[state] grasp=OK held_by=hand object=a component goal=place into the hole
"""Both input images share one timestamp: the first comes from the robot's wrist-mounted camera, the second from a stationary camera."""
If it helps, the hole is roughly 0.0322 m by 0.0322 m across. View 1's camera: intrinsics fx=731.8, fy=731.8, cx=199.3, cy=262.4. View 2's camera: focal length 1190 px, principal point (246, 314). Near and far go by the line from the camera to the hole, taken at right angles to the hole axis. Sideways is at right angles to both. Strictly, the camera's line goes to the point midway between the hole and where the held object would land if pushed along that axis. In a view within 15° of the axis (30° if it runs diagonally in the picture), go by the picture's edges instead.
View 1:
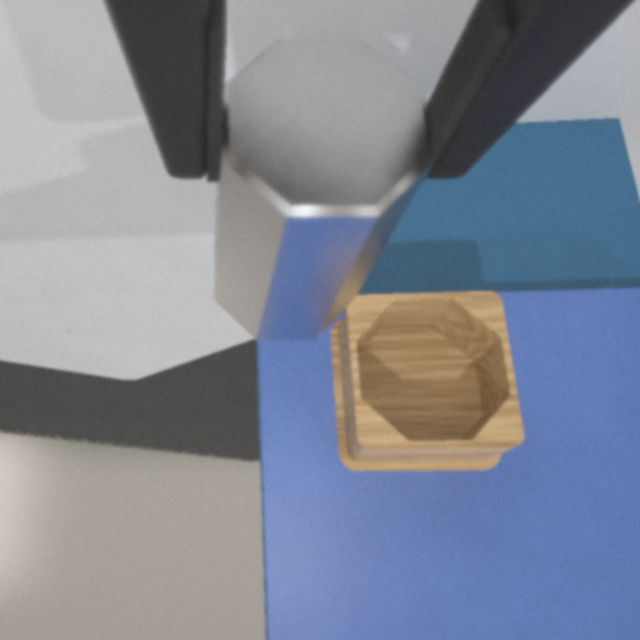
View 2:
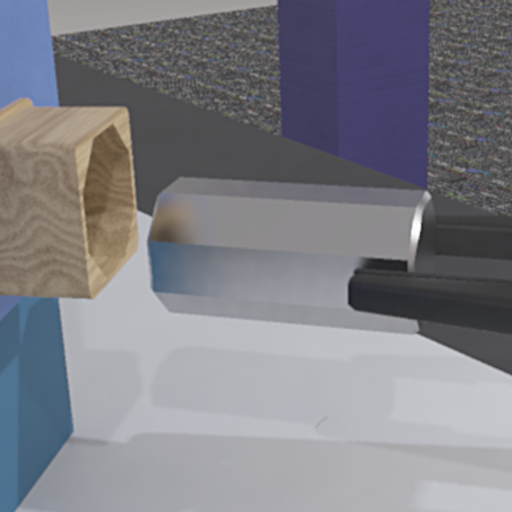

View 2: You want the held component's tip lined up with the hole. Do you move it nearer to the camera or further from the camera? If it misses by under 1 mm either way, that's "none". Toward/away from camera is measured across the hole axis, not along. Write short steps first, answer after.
View 2: tip at (170, 244), hole at (109, 200)
View 1: tip at (281, 275), hole at (431, 367)
Let g be the gap along the axis, d the offset away from view 2's camera, and s the offset downward in view 2
s ≈ 10.0 mm
In view 2 it looks 15.5 mm out along the axis: 0.94 g + 0.33 d - 0.01 s = 15.5
In view 1 it looks -38.6 mm across the axis (right is positive): -0.92 d - 0.4 s = -38.6
Solving: g = 3.4 mm, d = 37.6 mm
So: Nearer

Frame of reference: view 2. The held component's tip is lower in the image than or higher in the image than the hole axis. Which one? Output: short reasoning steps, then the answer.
Tip at (170, 244), hole at (109, 200)
Gap along the axis ≈ 3.2 mm
Pushed straight in, it lands at (158, 244)
Its miss has a component of 41.8 px toward the bottom of the picture
Scale that way ≈ 4.18 px/mm
Offset = 41.8 / 4.18 = 10.0 mm
So: Lower

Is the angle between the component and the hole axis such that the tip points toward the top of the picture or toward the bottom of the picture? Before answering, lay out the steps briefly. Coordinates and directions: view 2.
Tip at (170, 244)
50 mm back along its center line: (362, 258)
If it were straight, that would be at (365, 251)
The difference has a component of 7.3 px toward the bottom of the picture
At about 4.1 px/mm, that's 7.3 / 4.1 = 1.8 mm
Its back end leans asin(1.8 / 50) = 2° that way, so its tip points toward the top of the picture
So: Up

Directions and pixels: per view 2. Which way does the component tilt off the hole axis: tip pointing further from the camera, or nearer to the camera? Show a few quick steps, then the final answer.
If it were straight, the component would be seen about 73° from end-on
It's seen about 69° from end-on
Its back end leans 73 - 69 = 4° nearer to the camera, so its tip points further from the camera
So: Further
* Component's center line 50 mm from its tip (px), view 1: (312, 168)
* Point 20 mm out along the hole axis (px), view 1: (451, 342)
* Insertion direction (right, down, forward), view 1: [0.09, 0.37, 0.92]
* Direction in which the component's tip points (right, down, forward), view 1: [0.00, 0.38, 0.92]
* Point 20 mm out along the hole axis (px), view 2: (196, 203)
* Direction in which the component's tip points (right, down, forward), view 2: [-0.95, -0.09, 0.30]
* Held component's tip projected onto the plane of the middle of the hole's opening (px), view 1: (281, 280)

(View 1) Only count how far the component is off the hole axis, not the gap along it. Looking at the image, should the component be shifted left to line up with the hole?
No

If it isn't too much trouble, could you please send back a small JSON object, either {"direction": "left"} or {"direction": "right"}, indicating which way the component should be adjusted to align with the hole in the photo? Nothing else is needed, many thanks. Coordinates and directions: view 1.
{"direction": "right"}
